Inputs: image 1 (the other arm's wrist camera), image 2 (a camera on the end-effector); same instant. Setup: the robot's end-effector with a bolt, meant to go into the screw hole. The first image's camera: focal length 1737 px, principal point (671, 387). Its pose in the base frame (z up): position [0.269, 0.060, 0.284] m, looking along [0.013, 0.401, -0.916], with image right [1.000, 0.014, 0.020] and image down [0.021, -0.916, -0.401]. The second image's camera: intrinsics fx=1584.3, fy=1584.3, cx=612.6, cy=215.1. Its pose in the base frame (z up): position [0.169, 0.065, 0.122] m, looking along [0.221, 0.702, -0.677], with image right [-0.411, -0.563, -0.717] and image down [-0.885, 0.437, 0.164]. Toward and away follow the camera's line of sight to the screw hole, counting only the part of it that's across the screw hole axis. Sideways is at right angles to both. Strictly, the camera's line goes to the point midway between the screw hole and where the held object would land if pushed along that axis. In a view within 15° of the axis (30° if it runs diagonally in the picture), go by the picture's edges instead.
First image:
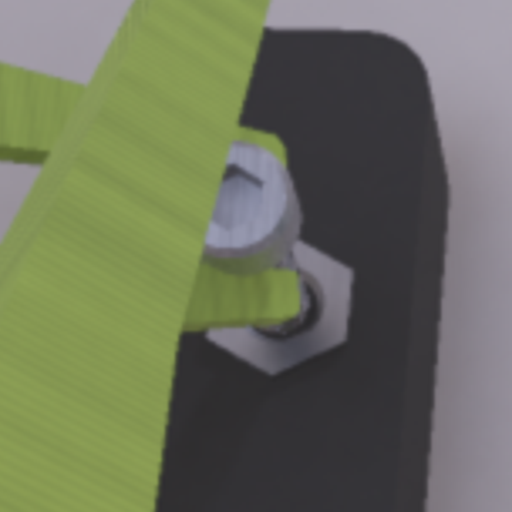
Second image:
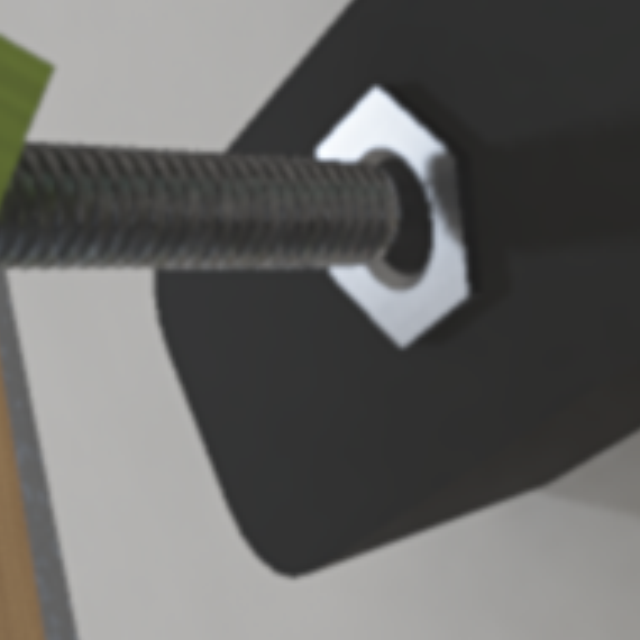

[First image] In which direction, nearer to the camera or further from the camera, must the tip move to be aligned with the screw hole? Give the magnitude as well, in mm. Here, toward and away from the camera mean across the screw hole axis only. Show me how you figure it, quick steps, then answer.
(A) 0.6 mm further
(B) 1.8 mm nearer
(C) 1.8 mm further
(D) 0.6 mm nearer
The first image: tip at (276, 303), screw hole at (280, 303)
The second image: tip at (364, 214), screw hole at (389, 219)
Let g be the gap along the axis, d the offset away from the first image's camera, and s the offset to the right in the first image
s ≈ -0.5 mm
In the first image it looks 0.2 mm out along the axis: 0.48 g + 0.88 d = 0.2
In the second image it looks 2.1 mm out along the axis: 0.82 g + 0.4 d + 0.41 s = 2.1
Solving: g = 3.7 mm, d = -1.8 mm
So: C
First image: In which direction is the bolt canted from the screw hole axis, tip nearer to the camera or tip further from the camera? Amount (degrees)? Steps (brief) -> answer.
Tip at (276, 303)
50 mm back along its center line: (235, 207)
If it were straight, that would be at (204, 132)
The difference has a component of 76.1 px nearer to the camera
At about 6.64 px/mm, that's 76.1 / 6.64 = 11.5 mm
Its tail end leans asin(11.5 / 50) = 13° that way, so its tip points further from the camera
So: 13 degrees further
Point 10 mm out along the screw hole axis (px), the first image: (268, 274)
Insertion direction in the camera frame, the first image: [-0.02, 0.40, 0.92]
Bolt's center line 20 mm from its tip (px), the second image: (181, 209)
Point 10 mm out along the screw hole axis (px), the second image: (298, 237)
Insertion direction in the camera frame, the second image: [0.72, -0.16, 0.68]
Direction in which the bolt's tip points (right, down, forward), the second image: [0.62, 0.02, 0.78]
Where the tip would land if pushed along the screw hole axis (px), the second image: (397, 207)
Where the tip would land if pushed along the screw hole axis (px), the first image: (281, 314)
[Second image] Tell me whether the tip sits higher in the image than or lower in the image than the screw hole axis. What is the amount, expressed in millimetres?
0.9 mm higher
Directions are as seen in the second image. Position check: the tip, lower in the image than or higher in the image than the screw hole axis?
Higher
